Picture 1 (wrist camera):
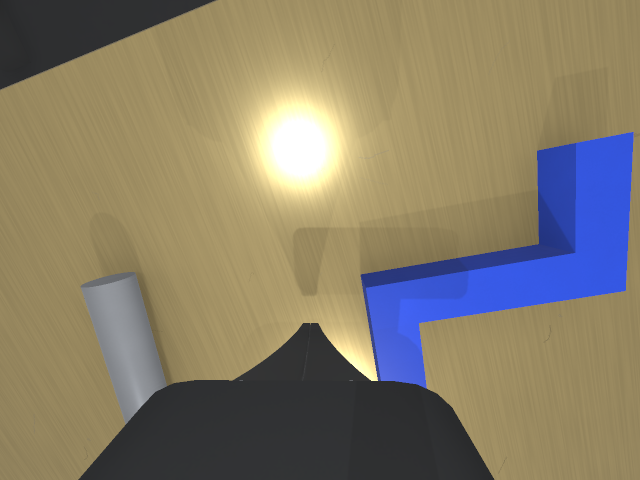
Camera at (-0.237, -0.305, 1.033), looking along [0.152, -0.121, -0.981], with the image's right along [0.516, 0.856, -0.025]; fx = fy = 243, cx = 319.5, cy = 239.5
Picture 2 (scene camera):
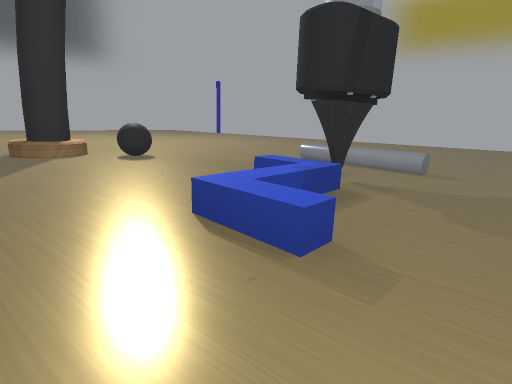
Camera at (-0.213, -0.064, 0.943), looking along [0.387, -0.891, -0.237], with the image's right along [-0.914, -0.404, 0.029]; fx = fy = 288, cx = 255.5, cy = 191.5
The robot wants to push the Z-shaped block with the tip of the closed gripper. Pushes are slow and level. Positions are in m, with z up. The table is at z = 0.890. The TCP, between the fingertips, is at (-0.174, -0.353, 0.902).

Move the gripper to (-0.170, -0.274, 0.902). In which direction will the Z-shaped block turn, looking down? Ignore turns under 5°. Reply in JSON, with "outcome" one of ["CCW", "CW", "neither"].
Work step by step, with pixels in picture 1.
The push goes from (310, 327) to (435, 269).
In picture 1, it goes mostly right.
The center of mass is at (481, 282).
The push's line passes above the center of mass.
Pushing right, above the center of mass, turns it clockwise.
Answer: {"outcome": "CW"}
